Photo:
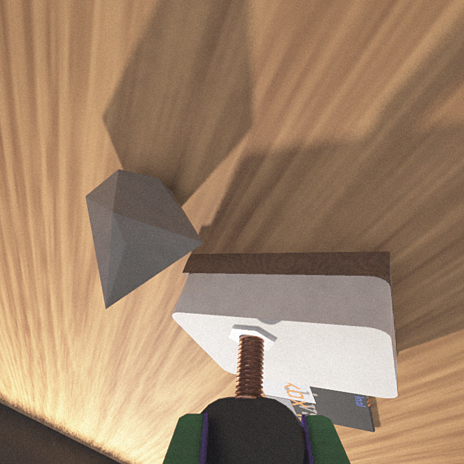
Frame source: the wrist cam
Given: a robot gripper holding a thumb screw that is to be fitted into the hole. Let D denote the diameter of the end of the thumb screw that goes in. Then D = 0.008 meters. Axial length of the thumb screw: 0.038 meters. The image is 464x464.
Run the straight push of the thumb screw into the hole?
No. Tilt the thumb screw's back end 10 deg left, pivoting on its leading end. Shift the thumb screw 9.7 mm farther from the camera. Then push it straight in.
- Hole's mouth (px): (250, 339)
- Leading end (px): (251, 339)
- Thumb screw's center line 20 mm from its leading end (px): (247, 412)
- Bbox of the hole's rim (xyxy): [238, 334, 263, 345]
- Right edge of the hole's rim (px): (263, 343)
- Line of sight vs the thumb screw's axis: 71 deg
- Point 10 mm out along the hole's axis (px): (243, 370)
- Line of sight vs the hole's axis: 69 deg
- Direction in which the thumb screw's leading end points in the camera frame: [0.08, -0.80, 0.59]
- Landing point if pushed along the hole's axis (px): (254, 328)
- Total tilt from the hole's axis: 10 deg
